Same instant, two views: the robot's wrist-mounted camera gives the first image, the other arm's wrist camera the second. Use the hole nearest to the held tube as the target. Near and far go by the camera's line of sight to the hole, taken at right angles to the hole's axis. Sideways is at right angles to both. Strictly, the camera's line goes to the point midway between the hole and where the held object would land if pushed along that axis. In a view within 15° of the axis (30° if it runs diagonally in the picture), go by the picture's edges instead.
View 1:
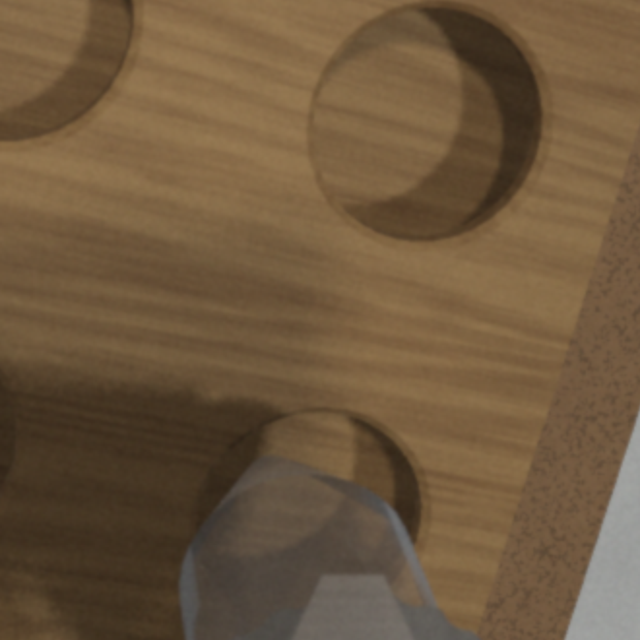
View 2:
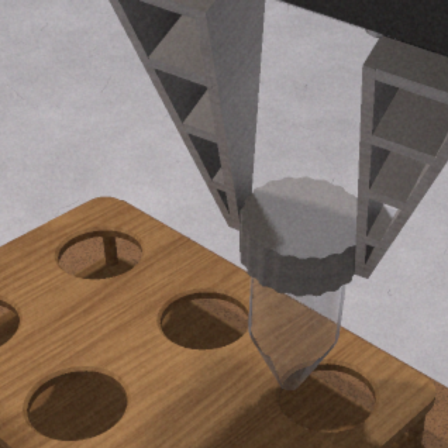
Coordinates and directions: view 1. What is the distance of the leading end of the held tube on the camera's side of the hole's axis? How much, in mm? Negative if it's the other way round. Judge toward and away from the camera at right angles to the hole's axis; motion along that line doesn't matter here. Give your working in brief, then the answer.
View 1: tip at [270, 478], hole at [312, 525]
View 2: tip at [289, 382], hole at [327, 394]
Let g be the gap along the axis, d the offset away from view 1's camera, and s the offset to the right in view 1
s ≈ -2.1 mm
In view 1 it looks -7.4 mm out along the axis: 0.47 g + 0.88 d + 0.01 s = -7.4
In view 2 it looks 3.1 mm out along the axis: 0.71 g + 0.03 d + 0.7 s = 3.1
Solving: g = 6.9 mm, d = -12.1 mm
Final answer: +12.1
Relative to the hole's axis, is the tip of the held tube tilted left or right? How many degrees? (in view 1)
right, 5°
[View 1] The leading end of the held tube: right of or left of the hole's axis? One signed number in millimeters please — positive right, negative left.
-2.1
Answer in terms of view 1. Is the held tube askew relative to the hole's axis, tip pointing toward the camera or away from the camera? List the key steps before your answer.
If it were straight, the held tube would be seen about 26° from end-on
It's seen about 29° from end-on
Its back end leans 29 - 26 = 3° away from the camera, so its tip points toward the camera
Final answer: toward
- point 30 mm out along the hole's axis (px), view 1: [369, 637]
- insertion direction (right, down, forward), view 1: [-0.24, -0.20, 0.95]
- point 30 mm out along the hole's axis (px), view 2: [331, 321]
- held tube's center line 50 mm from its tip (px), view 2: [300, 261]
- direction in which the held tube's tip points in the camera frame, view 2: [-0.08, 0.68, 0.72]
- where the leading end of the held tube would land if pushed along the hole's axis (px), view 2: [289, 398]
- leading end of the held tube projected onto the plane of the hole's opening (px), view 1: [260, 457]
